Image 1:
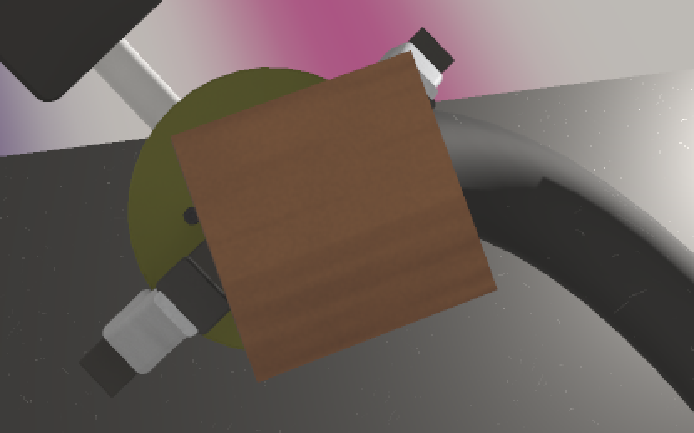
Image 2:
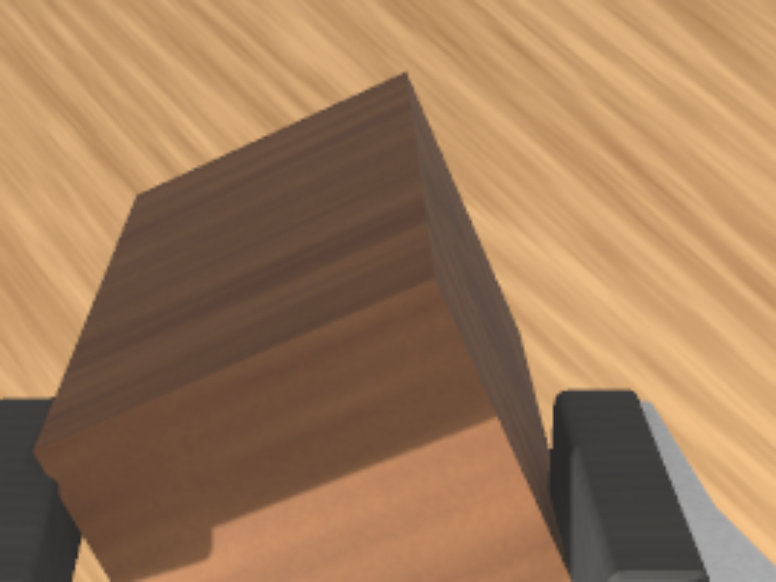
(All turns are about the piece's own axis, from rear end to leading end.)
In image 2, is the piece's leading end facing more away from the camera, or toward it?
Away
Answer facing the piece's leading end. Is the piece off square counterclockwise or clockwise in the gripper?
Clockwise
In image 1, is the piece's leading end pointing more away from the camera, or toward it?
Toward
